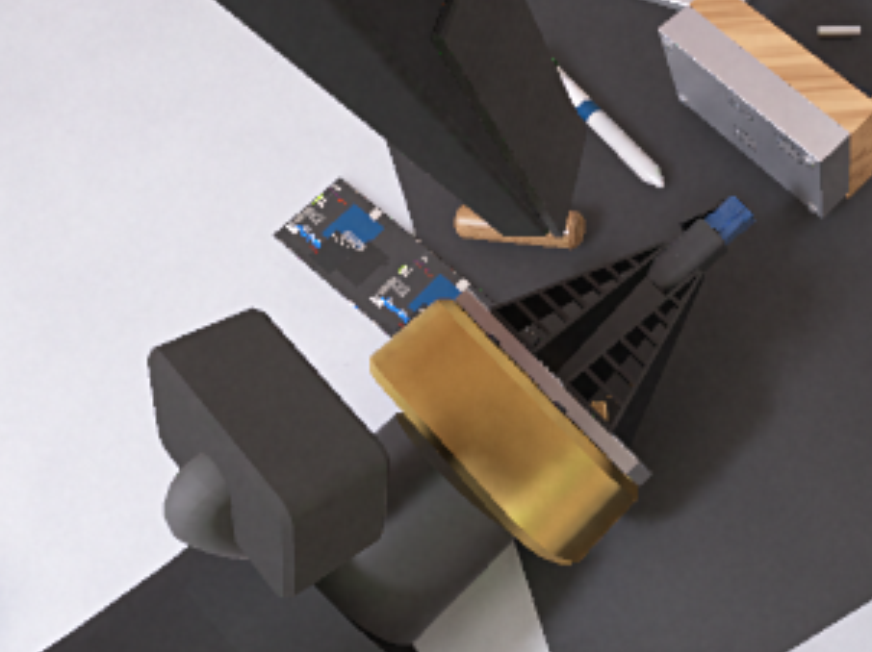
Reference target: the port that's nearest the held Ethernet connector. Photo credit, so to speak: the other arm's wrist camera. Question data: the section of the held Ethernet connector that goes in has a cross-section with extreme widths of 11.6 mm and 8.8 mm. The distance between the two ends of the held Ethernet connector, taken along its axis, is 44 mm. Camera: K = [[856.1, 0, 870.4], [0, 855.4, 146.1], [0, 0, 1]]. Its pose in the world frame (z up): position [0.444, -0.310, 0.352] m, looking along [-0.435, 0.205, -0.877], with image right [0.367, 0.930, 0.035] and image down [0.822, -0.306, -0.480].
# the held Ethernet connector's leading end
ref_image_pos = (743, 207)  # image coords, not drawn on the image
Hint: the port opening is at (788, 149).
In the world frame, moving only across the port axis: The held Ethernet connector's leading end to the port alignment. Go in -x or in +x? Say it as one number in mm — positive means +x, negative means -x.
-3.9
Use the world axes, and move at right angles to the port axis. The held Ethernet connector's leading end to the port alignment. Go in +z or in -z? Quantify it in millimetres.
Unclear from this view: somewhere between 5.0 mm -z and 5.0 mm +z. I'd look again from closer, or from another side.
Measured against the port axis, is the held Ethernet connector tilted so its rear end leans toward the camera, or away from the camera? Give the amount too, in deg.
Away, 3°
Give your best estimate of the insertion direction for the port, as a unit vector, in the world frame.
[-0.45, 0.89, 0.00]
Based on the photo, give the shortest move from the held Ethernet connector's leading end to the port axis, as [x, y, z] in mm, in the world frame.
[-3.9, -2.0, 2.4]
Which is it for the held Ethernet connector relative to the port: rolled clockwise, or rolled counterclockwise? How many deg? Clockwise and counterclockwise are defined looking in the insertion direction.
Unclear from this view: probably between 4° clockwise and 42° counterclockwise. A closer look or another angle would help.
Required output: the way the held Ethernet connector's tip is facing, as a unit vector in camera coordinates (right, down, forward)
[0.69, -0.64, 0.34]
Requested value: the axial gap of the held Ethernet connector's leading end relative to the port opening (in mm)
29.7 mm
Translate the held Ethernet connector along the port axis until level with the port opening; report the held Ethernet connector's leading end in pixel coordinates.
(796, 158)
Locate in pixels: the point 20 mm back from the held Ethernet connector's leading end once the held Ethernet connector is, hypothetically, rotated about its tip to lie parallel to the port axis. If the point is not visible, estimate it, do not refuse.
(706, 243)
